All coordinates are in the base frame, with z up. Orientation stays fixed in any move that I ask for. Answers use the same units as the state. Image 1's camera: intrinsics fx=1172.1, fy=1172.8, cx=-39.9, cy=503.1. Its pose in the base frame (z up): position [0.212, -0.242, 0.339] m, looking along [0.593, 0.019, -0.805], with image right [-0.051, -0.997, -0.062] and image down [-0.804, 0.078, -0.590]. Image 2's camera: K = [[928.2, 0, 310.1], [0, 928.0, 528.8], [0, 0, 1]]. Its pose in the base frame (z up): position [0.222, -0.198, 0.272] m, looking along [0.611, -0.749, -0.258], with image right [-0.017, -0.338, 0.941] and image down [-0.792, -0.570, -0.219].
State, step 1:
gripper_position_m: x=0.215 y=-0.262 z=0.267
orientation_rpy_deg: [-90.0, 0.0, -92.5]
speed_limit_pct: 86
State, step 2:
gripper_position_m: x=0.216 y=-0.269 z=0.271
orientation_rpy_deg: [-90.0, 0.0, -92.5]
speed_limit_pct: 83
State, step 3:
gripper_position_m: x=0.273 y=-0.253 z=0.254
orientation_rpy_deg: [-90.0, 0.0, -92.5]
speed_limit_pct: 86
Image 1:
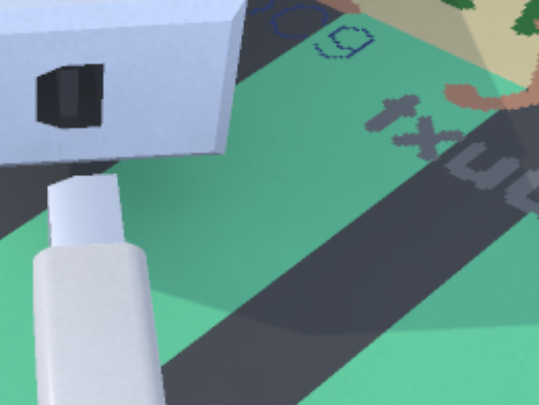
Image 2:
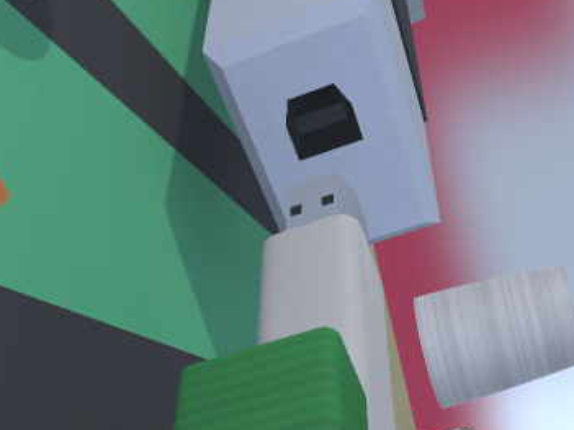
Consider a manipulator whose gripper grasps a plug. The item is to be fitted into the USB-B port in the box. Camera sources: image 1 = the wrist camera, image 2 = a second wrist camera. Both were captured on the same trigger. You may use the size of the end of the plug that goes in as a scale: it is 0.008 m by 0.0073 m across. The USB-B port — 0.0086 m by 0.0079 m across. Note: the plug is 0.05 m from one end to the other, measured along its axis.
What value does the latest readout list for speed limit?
86%
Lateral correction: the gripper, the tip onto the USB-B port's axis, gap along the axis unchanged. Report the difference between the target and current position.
x=0.000 y=0.000 z=0.000
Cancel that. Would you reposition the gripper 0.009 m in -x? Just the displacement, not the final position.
x=-0.009 y=0.000 z=0.000
